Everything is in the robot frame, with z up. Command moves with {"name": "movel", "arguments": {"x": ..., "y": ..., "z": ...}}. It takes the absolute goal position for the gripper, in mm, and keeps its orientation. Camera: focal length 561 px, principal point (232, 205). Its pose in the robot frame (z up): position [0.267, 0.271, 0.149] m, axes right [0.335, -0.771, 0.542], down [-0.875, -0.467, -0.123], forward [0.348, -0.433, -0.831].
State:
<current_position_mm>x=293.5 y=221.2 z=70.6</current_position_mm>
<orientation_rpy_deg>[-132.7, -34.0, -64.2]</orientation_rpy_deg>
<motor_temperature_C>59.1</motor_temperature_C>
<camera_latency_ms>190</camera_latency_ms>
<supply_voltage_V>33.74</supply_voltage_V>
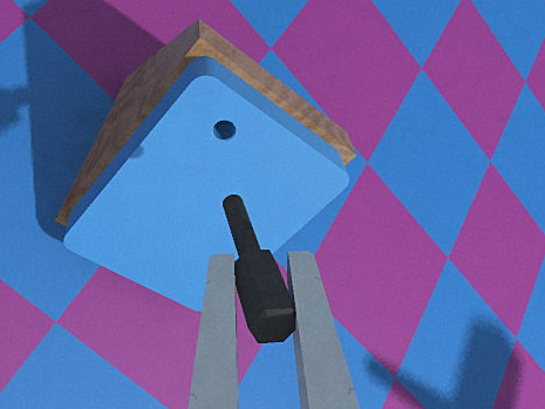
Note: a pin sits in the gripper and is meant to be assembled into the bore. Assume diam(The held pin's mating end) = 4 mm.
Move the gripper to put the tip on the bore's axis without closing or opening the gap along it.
{"name": "movel", "arguments": {"x": 295.0, "y": 223.9, "z": 72.6}}

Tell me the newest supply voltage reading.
33.74 V
